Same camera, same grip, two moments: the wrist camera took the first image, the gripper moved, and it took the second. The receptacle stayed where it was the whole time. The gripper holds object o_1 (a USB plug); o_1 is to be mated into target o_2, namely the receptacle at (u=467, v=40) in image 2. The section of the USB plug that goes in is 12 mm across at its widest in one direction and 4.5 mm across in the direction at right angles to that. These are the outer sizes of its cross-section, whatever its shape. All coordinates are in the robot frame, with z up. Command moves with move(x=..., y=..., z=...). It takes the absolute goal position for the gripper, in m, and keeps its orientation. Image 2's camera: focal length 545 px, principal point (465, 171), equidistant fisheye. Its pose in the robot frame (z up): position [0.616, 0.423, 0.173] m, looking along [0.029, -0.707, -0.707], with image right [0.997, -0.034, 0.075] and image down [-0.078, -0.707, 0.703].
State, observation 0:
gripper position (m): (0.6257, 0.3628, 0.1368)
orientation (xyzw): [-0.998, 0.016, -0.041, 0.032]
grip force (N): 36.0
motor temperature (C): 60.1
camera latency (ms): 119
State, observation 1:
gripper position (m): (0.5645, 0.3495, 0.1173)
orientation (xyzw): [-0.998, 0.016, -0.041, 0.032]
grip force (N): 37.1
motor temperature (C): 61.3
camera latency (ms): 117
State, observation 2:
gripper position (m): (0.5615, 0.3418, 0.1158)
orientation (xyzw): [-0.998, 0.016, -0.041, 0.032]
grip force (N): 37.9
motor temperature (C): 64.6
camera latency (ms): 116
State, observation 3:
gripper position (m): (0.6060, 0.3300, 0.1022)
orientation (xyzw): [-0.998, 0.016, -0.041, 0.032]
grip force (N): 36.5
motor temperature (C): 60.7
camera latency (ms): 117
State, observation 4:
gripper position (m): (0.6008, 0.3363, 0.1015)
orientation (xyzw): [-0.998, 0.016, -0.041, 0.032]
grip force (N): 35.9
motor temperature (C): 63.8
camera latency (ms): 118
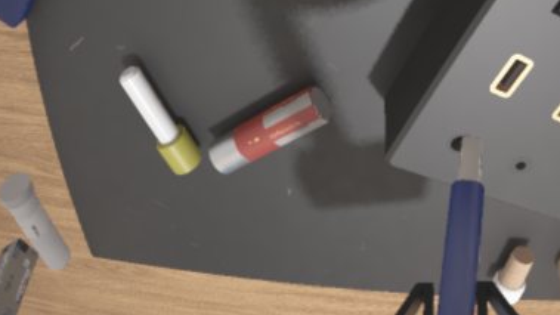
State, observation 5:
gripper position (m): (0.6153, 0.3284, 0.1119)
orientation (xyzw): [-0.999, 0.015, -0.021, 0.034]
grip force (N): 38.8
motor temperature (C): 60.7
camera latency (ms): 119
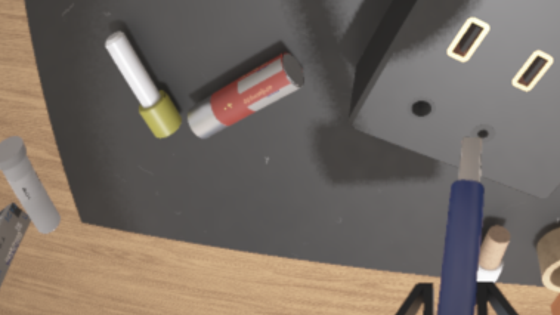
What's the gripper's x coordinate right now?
0.6153 m

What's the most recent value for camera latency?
119 ms

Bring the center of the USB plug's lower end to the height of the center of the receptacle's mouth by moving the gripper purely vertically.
move(x=0.6153, y=0.3284, z=0.0651)
